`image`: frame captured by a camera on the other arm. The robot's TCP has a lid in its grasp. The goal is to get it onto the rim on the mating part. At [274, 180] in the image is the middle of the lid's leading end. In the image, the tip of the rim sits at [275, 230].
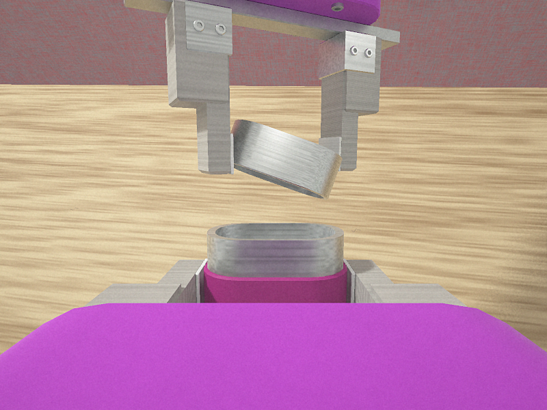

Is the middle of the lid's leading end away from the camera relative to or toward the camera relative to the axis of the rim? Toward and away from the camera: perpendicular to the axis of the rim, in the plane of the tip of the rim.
away
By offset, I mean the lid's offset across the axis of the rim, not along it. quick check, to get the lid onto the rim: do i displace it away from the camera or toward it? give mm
toward the camera, 40.5 mm
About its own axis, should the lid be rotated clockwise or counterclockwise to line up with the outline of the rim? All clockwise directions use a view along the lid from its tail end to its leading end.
counterclockwise
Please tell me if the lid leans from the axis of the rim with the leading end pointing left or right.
left
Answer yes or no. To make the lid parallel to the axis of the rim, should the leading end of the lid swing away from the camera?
yes
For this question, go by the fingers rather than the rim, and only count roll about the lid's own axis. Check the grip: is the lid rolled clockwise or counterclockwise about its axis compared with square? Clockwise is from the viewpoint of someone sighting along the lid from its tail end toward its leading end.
clockwise
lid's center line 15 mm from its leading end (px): [285, 149]
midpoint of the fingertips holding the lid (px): [281, 171]
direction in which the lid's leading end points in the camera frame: [-0.34, 0.94, -0.03]
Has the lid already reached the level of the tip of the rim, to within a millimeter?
no
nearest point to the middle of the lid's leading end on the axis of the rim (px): [275, 189]
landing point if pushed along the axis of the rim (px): [274, 211]
